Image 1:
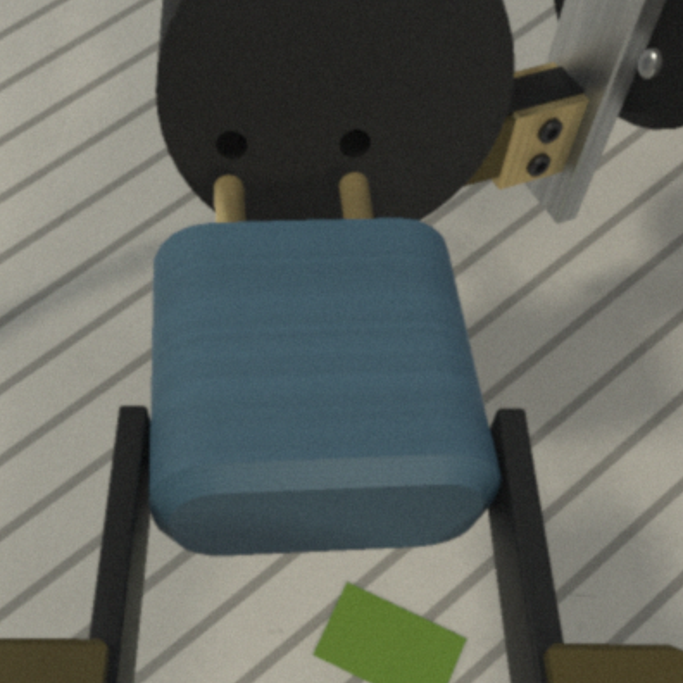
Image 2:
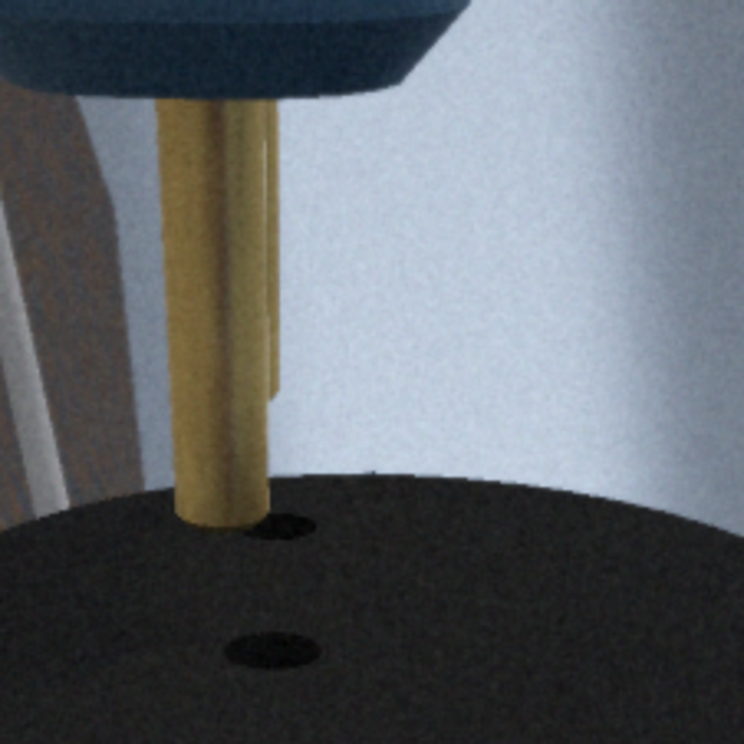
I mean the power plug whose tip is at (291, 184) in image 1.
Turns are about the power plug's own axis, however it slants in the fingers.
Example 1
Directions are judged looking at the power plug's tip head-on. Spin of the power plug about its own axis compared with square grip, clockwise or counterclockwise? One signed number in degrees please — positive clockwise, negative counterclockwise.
-2
